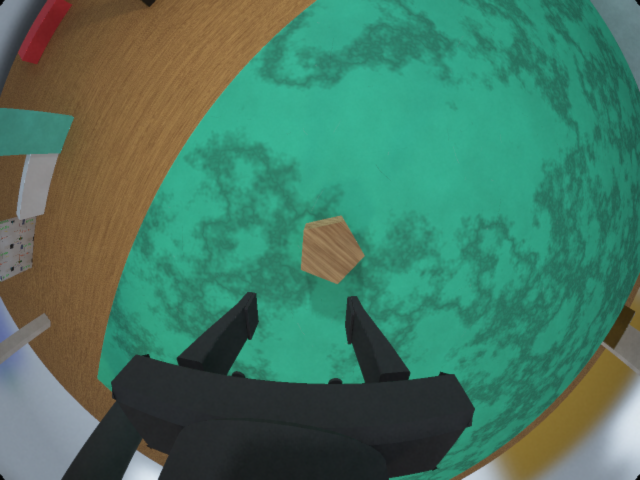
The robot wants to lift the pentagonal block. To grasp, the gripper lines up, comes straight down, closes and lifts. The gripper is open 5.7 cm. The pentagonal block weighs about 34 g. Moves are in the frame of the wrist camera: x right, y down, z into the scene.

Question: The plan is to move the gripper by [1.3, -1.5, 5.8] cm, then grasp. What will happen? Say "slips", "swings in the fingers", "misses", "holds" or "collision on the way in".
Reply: holds

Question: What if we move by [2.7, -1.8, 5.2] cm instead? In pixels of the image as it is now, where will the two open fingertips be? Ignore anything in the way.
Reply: [303, 270] and [371, 272]

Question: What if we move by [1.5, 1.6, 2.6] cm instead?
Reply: [286, 319] and [361, 321]

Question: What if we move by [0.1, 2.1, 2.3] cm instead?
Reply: [267, 326] and [343, 329]

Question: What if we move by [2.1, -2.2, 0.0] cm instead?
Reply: [289, 275] and [379, 277]
